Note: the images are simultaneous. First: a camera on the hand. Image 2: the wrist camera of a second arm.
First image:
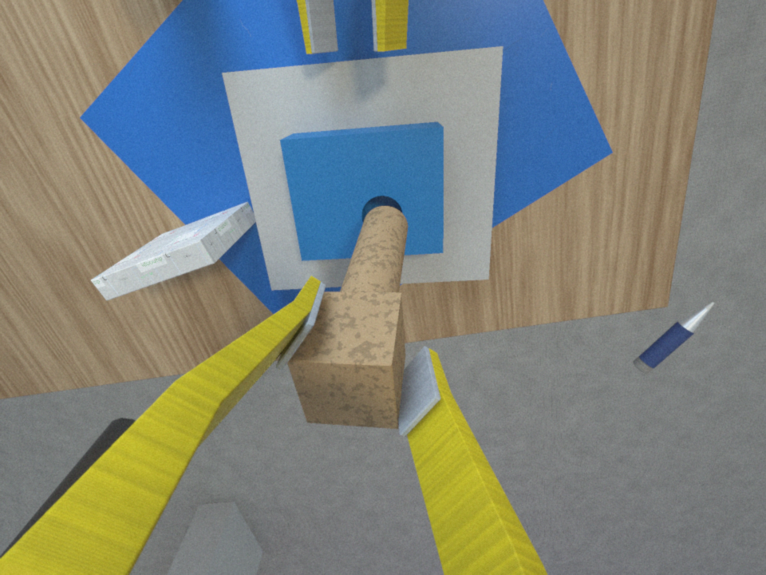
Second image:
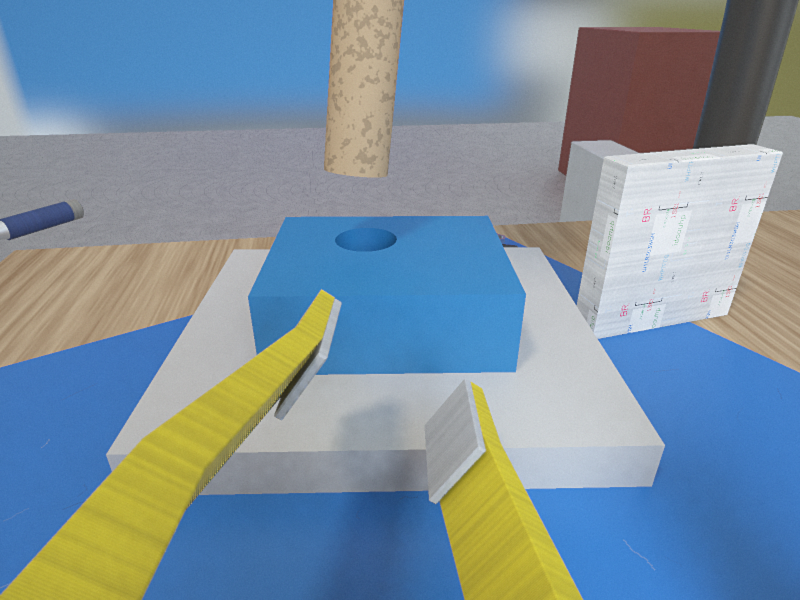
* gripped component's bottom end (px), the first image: [385, 226]
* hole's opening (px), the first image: [382, 216]
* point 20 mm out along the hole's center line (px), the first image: [381, 225]
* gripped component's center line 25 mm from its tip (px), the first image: [380, 247]
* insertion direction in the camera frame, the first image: [0.05, -0.46, 0.89]
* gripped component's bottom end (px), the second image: [355, 172]
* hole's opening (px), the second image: [366, 239]
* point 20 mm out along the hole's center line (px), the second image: [364, 197]
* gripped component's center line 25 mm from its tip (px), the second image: [360, 111]
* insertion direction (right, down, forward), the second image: [0.00, 0.88, 0.48]
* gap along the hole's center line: 32.6 mm
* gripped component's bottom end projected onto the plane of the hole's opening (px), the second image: [358, 242]
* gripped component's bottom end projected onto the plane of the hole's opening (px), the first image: [386, 210]
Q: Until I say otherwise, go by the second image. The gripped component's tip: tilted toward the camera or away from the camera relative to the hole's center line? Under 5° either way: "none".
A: toward
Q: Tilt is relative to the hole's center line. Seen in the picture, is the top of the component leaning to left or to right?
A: right
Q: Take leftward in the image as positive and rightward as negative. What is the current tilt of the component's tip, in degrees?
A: 6.5°
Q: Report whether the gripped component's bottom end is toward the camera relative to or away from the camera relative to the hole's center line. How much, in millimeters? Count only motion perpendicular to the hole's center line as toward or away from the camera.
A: 3.4 mm toward
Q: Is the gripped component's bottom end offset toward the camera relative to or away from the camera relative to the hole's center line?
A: toward
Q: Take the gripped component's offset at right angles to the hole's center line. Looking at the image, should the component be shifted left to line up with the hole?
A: No
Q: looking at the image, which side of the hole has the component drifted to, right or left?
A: left
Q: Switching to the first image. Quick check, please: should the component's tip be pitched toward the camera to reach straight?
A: No
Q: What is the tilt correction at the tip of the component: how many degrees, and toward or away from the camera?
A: 9.8° away from the camera
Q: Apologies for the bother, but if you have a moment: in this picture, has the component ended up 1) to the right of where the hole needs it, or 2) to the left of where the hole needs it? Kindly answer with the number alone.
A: 1
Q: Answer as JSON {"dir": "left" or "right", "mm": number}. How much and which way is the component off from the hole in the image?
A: {"dir": "right", "mm": 2.8}
